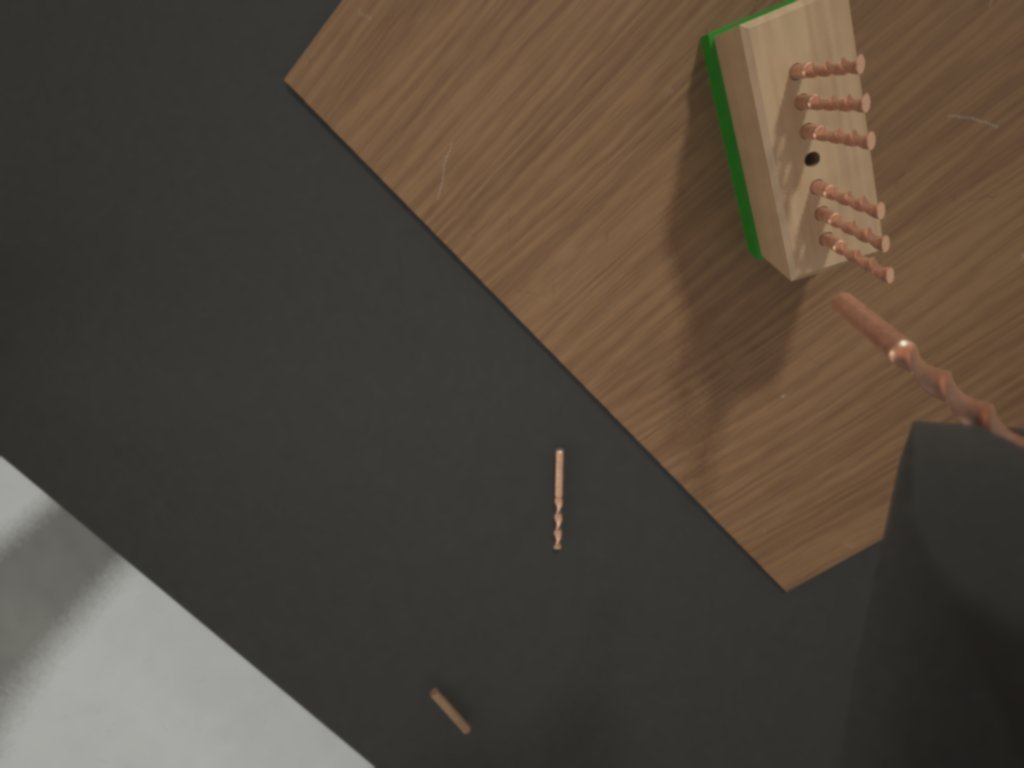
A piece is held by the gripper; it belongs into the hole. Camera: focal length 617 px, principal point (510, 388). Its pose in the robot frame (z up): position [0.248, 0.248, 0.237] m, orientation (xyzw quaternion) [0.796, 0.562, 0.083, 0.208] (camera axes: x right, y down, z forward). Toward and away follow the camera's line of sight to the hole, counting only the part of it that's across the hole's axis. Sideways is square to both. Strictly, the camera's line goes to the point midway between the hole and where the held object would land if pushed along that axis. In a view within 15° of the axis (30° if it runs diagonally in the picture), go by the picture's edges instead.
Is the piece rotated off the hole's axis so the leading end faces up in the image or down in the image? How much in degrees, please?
0.6 deg up

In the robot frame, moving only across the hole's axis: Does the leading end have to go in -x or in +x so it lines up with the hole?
-x

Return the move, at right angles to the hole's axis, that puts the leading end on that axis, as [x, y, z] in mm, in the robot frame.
[-10.2, 21.6, 0.0]

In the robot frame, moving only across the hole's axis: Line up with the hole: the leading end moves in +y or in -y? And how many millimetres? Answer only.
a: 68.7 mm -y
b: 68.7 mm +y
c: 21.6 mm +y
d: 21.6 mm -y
c

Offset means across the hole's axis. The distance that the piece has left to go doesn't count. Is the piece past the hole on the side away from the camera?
No

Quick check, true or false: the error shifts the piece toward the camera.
True

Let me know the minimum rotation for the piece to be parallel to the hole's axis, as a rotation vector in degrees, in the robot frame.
[-1, 0, 0]
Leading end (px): (841, 301)
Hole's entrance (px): (812, 159)
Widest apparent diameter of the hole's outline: 17 px
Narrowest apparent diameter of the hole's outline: 14 px
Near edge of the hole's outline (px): (805, 156)
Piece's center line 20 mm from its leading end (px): (891, 342)
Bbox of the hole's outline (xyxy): [804, 151, 820, 167]
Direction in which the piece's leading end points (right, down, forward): [0.11, -0.43, 0.90]
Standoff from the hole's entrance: 76.6 mm
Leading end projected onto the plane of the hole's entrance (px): (740, 222)
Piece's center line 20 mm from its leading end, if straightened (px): (893, 342)
